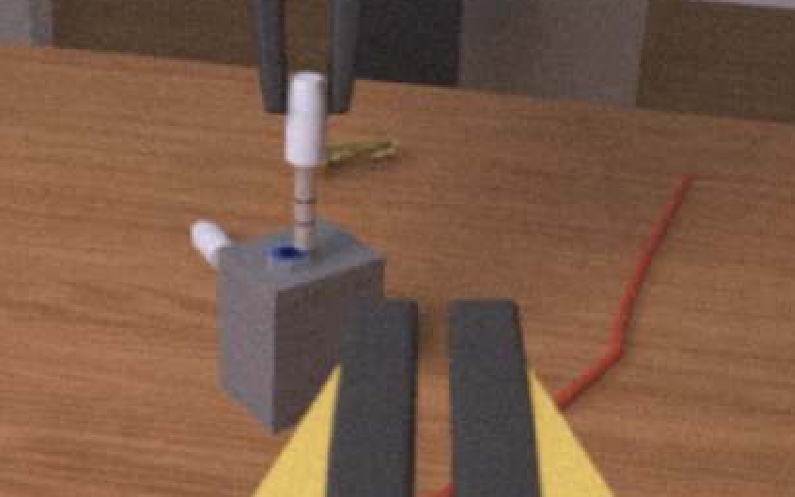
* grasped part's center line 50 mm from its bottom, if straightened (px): (308, 94)
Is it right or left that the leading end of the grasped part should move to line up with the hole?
left
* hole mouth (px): (289, 252)
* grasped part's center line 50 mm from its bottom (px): (307, 94)
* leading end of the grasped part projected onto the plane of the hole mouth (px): (304, 252)
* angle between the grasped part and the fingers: 23 degrees
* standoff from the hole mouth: 1.3 mm
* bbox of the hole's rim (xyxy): [278, 247, 300, 258]
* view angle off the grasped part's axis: 62 degrees
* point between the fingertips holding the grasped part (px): (307, 114)
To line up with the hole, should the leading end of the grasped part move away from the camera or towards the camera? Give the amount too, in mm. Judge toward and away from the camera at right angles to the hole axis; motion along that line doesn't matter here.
towards, 0.6 mm
